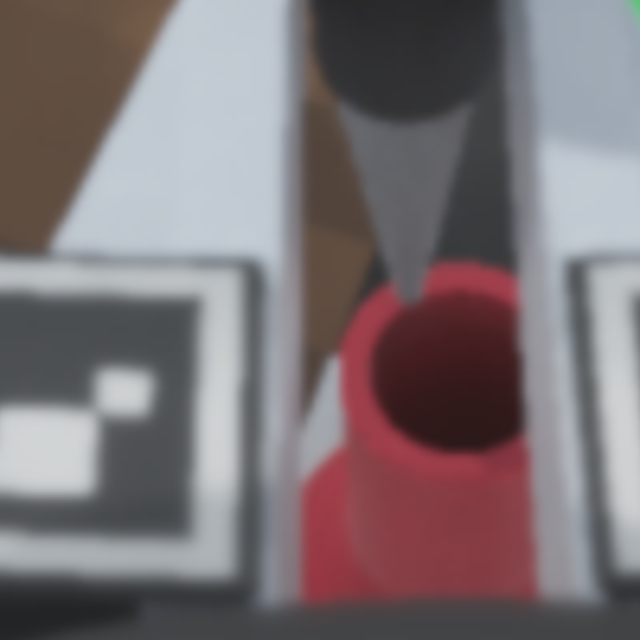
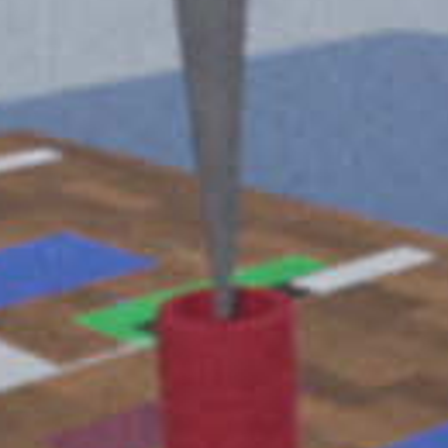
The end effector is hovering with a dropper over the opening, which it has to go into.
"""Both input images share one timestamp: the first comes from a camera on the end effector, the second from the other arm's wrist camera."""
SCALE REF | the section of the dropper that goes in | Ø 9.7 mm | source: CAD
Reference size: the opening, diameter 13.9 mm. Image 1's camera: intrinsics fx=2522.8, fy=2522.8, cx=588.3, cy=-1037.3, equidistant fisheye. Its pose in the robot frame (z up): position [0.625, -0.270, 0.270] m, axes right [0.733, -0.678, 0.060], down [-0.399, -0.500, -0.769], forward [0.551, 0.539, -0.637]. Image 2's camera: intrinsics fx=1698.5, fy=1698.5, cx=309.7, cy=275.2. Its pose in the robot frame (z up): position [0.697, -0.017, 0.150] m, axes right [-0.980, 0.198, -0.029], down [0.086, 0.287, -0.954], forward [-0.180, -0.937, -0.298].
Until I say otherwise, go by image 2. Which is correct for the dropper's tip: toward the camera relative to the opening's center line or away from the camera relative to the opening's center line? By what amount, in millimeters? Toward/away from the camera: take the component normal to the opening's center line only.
Toward, 7.3 mm
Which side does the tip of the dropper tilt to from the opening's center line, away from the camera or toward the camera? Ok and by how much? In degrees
0 degrees
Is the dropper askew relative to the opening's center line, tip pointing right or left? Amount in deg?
0 degrees
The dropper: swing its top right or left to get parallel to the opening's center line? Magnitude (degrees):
0 degrees
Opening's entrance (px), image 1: (460,371)
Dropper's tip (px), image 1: (408,293)
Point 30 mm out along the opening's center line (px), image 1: (468,232)
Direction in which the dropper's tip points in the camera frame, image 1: [-0.05, 0.77, 0.64]
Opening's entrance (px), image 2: (223,305)
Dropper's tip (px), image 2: (223,316)
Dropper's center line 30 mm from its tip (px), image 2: (213,81)
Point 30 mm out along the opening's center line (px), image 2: (213,77)
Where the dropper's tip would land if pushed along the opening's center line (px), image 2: (223,323)
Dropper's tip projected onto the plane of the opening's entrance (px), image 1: (408,297)
